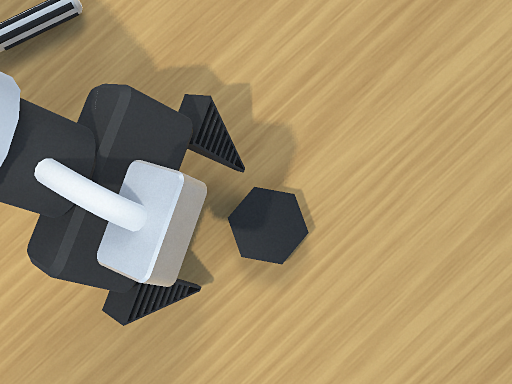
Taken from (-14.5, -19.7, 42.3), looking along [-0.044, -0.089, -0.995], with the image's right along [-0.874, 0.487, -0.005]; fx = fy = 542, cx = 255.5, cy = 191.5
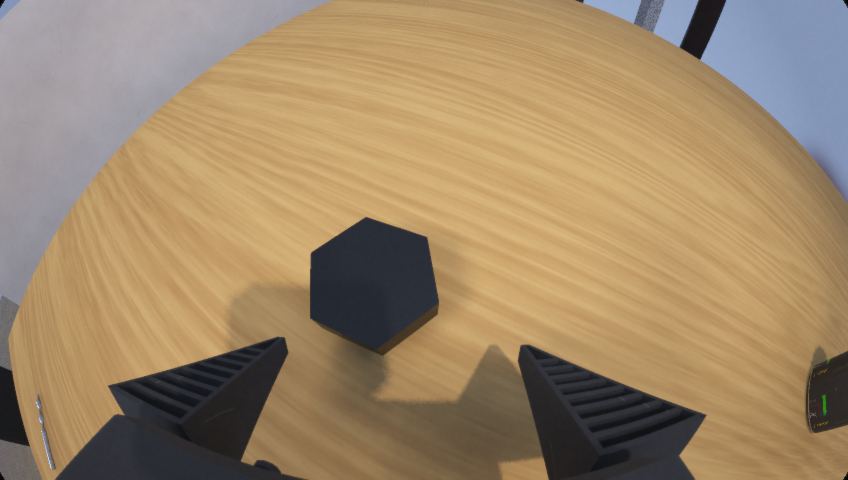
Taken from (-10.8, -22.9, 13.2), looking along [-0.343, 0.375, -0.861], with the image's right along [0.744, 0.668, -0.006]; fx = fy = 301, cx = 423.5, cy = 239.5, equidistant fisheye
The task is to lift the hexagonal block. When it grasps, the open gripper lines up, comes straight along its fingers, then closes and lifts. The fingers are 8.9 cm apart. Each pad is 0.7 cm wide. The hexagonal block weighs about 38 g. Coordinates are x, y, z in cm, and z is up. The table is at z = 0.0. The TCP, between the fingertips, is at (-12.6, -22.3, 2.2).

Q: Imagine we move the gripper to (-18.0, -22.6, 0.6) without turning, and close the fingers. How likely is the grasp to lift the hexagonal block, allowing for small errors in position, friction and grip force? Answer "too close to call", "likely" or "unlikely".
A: unlikely

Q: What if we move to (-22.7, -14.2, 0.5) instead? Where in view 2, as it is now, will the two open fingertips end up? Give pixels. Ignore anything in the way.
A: (311, 149) and (446, 145)

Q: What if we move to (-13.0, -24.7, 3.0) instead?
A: (230, 373) and (473, 396)

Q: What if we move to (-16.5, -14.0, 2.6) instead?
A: (369, 165) and (544, 170)

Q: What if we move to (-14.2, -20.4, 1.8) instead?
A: (298, 290) and (510, 295)
